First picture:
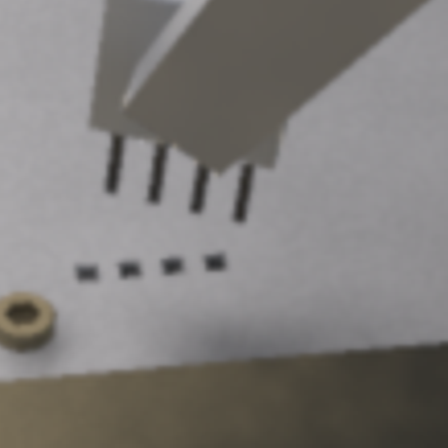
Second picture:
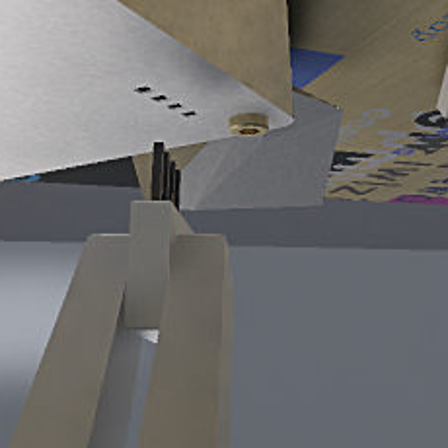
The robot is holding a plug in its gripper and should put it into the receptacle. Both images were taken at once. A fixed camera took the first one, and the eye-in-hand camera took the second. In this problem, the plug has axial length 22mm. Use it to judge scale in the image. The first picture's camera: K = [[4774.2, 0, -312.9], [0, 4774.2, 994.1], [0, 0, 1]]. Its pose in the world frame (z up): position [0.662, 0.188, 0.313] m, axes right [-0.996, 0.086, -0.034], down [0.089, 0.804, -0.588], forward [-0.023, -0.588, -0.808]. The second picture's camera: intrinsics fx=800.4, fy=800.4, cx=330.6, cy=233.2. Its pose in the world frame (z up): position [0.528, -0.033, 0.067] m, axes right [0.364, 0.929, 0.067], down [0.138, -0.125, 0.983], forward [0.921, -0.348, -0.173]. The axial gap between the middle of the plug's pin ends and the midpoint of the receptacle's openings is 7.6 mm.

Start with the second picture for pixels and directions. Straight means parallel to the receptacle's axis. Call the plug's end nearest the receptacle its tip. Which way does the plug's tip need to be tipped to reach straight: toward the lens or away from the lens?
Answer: Toward the lens, by 2°.
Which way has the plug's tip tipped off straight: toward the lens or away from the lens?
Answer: Away from the lens, by 2°.
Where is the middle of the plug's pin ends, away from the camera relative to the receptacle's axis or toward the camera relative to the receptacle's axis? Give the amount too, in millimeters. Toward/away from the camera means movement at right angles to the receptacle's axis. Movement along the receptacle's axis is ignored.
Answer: toward, 1.6 mm
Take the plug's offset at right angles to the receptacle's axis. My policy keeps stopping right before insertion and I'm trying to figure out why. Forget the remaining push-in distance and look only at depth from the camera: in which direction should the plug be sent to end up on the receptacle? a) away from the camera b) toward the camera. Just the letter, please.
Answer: a
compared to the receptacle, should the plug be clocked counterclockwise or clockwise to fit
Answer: counterclockwise
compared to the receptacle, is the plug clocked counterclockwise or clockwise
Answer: clockwise
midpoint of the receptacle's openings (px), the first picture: [151, 267]
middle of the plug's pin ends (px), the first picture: [175, 204]
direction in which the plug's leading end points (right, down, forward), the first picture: [-0.04, 0.63, 0.78]
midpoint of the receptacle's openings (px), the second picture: [168, 103]
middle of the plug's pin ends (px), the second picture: [168, 157]
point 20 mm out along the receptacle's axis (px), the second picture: [173, 260]
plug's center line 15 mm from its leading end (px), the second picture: [162, 279]
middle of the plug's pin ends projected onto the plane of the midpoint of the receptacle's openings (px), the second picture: [166, 98]
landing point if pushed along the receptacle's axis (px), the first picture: [170, 271]
